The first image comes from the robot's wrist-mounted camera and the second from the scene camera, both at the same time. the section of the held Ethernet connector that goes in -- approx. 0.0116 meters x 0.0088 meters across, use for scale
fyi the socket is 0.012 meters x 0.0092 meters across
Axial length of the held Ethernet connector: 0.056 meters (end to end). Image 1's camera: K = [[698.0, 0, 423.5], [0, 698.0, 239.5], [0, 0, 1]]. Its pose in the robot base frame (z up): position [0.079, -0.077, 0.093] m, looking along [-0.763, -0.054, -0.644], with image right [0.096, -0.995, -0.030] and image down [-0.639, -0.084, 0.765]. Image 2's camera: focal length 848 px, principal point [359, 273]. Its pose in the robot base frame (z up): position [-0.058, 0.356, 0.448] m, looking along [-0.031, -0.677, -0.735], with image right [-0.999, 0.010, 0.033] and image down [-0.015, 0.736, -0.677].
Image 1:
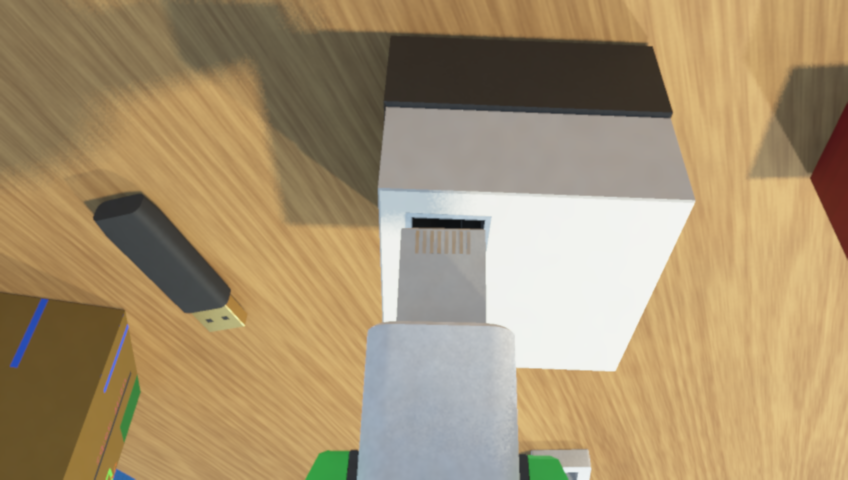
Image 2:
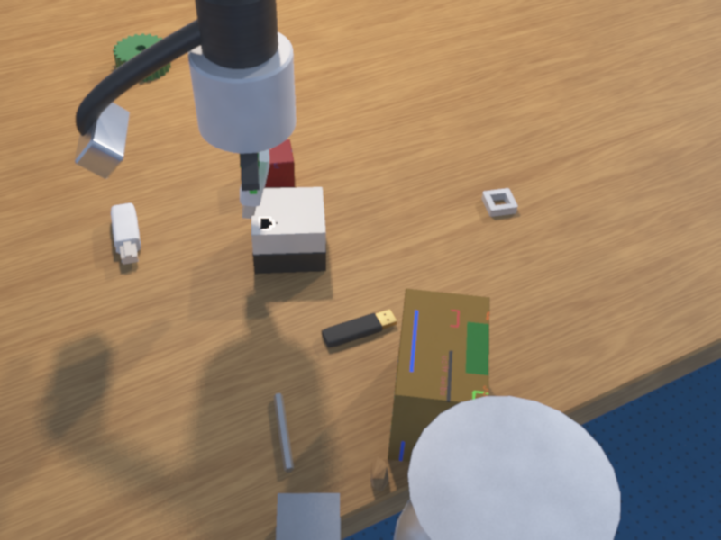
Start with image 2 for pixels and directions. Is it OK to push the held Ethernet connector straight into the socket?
No. Swing the held Ethernet connector's tail end 12° left, pivoting on its tip. Turn it 2° clockwise, as seen from its tail end. Move the held Ethernet connector 12.5 mm right. Then push it straight in.
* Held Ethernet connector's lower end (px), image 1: [442, 239]
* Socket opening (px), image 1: [447, 232]
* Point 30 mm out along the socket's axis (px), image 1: [445, 396]
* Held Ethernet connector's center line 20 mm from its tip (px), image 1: [440, 377]
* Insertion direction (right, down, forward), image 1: [0.03, -0.76, 0.64]
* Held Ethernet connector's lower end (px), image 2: [246, 213]
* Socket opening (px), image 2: [264, 223]
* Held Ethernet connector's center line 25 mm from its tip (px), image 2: [252, 187]
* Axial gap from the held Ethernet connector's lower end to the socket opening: 12.0 mm
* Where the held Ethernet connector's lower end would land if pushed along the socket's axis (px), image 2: [247, 225]
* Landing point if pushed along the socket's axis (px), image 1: [443, 178]
